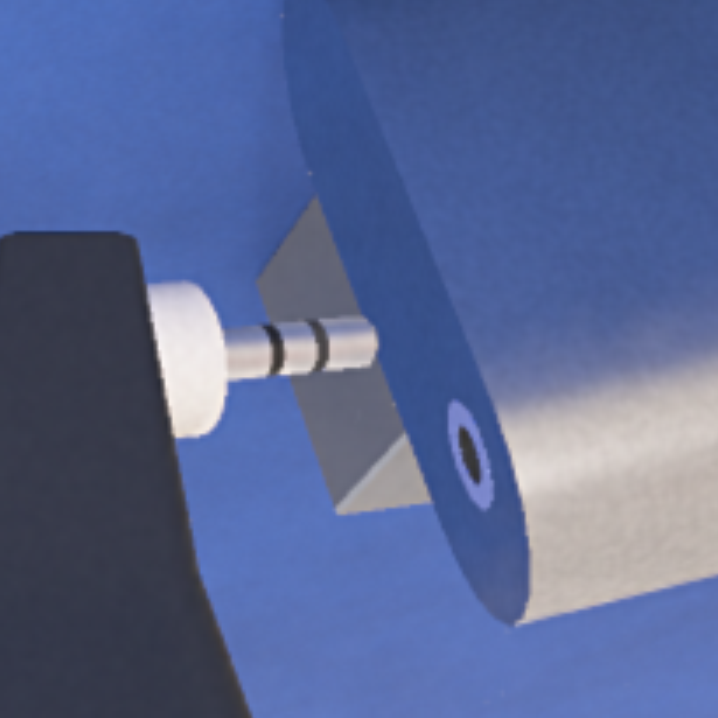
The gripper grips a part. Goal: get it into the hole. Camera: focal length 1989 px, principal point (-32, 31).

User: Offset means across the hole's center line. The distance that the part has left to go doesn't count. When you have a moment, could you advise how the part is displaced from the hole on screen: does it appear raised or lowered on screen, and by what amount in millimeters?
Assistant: Raised, 9 mm
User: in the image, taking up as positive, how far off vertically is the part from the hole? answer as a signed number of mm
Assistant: +9 mm
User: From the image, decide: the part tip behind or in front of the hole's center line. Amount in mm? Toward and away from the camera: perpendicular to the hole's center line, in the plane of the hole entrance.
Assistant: 4 mm in front
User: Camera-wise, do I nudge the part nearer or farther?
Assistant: farther
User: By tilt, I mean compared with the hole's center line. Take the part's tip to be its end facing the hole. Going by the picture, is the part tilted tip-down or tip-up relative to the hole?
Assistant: tip-down
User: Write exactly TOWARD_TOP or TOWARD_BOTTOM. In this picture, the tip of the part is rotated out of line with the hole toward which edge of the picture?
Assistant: TOWARD_BOTTOM
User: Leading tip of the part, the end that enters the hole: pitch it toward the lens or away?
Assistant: Toward the lens
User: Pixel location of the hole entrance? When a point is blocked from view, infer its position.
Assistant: (469, 454)
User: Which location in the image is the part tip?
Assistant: (368, 340)
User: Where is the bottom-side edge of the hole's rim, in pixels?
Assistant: (478, 484)
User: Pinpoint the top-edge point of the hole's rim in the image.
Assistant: (461, 424)
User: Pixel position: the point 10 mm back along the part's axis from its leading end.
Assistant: (242, 352)
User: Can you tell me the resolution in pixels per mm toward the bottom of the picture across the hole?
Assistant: 14.6
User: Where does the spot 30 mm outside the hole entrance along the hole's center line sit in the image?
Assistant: (59, 553)
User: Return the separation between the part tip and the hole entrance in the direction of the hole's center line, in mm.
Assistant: 6
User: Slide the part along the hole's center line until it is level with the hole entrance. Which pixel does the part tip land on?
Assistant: (447, 322)
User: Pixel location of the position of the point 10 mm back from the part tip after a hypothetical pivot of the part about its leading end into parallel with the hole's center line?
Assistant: (230, 372)
